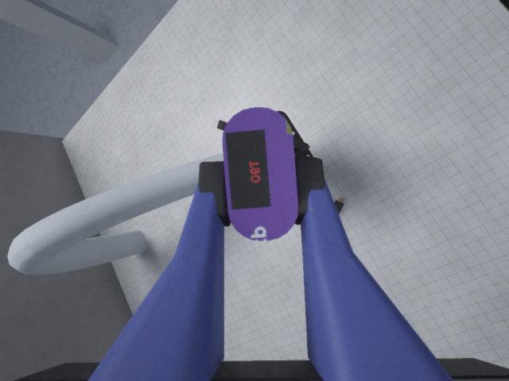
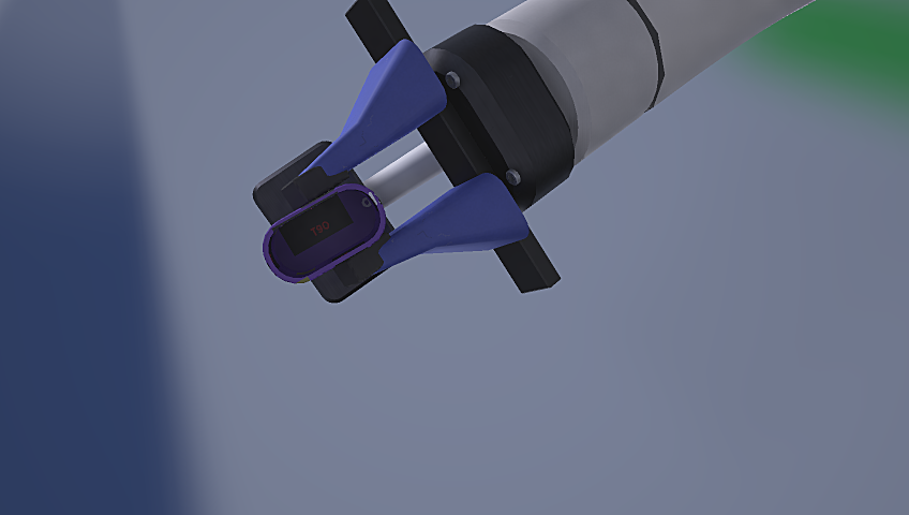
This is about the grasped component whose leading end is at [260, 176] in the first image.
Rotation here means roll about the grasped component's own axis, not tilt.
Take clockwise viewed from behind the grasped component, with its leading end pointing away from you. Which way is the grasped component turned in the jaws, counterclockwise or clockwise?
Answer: counterclockwise

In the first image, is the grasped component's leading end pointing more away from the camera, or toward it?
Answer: away

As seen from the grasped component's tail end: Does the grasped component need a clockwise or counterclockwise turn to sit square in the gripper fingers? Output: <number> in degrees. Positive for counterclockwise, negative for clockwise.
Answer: -3.1

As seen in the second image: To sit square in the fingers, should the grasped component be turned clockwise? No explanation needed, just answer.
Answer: no

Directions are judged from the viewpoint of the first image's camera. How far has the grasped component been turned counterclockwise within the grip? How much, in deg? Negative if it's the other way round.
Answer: 3.1
